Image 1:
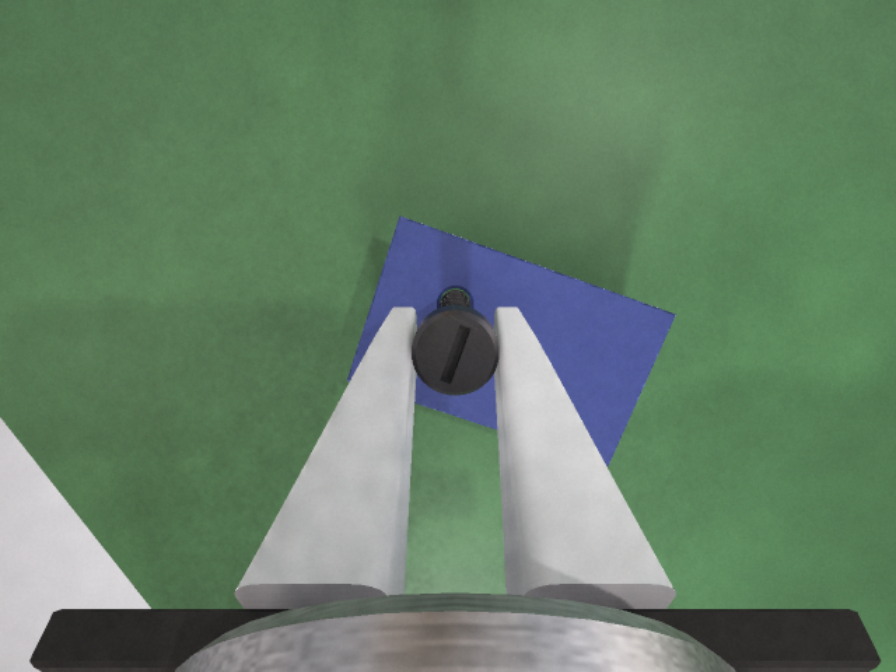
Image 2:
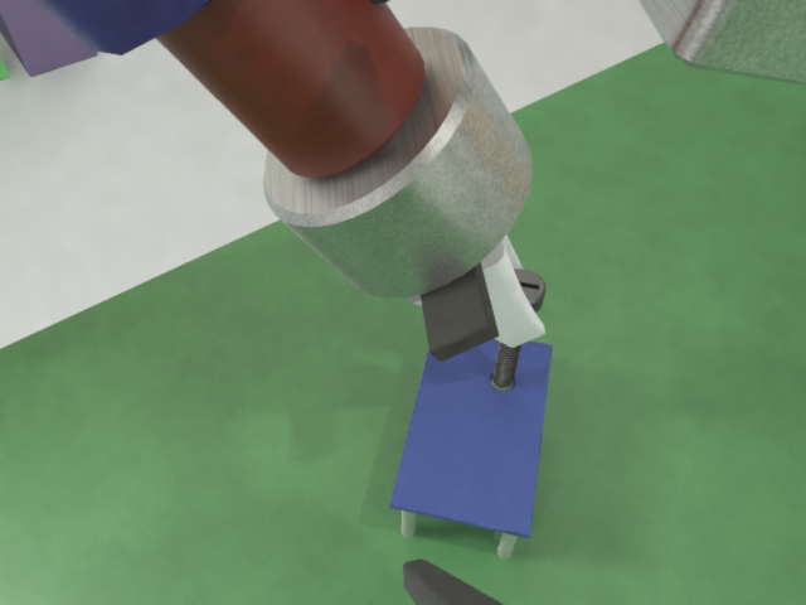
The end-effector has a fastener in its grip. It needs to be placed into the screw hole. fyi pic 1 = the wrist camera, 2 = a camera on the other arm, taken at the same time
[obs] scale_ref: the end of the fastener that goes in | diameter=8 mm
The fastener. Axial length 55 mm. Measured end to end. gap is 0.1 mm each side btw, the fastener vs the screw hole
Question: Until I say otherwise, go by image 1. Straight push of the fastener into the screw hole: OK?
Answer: Yes. It's lined up and straight, so slide it straight in.
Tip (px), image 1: [455, 303]
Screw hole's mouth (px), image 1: [455, 304]
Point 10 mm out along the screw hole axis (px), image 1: [455, 310]
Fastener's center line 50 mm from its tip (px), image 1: [455, 347]
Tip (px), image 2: [502, 380]
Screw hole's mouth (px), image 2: [502, 380]
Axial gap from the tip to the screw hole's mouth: 0.2 mm
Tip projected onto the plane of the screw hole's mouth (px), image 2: [502, 380]
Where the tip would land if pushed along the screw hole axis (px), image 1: [455, 303]
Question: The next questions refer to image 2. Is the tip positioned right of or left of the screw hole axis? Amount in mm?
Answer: Right, 0.1 mm
